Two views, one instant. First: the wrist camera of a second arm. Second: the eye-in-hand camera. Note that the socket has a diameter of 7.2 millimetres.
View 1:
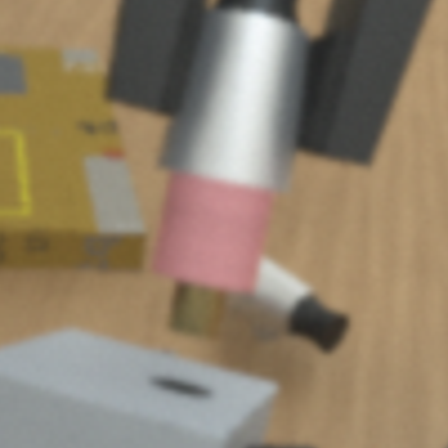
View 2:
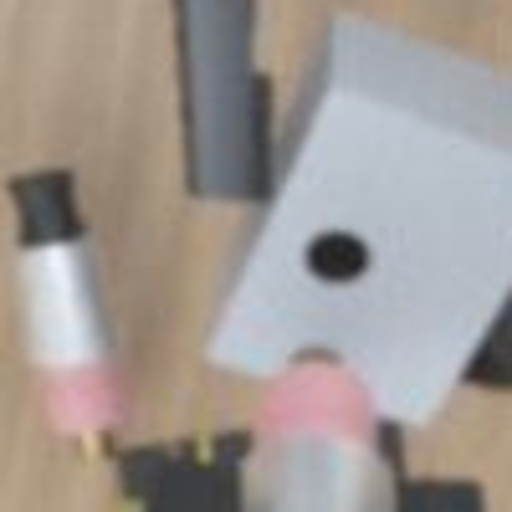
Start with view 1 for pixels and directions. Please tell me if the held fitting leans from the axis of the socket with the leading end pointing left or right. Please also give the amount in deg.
Right, 2 deg

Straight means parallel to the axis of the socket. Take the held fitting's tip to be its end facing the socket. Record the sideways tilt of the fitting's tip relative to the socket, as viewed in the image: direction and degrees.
Right, 2°

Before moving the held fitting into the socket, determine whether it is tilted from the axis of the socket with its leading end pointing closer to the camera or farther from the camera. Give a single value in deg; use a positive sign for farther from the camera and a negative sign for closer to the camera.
-1

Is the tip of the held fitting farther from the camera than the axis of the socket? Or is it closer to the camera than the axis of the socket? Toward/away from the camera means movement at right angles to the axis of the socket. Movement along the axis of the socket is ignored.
Farther

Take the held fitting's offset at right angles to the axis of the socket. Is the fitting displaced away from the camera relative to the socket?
Yes
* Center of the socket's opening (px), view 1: (181, 387)
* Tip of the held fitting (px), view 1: (192, 333)
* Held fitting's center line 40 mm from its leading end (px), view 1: (255, 12)
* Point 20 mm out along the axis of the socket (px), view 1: (222, 217)
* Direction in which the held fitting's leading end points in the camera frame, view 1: [-0.19, 0.98, 0.10]
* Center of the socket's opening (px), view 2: (337, 257)
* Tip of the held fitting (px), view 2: (315, 365)
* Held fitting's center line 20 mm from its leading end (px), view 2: (314, 494)
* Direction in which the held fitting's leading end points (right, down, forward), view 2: [-0.04, -0.64, 0.77]
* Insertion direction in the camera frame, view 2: [-0.01, -0.62, 0.79]
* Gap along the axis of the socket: 5 mm
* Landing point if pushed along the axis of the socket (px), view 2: (316, 340)
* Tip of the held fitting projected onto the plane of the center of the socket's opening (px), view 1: (183, 369)

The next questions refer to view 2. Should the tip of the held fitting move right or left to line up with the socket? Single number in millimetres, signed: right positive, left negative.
+2

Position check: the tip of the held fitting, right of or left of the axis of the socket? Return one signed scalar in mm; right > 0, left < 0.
-2

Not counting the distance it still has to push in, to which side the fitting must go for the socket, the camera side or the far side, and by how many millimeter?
To the camera side, 12 mm.

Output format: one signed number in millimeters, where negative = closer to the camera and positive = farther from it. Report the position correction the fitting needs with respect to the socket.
-12
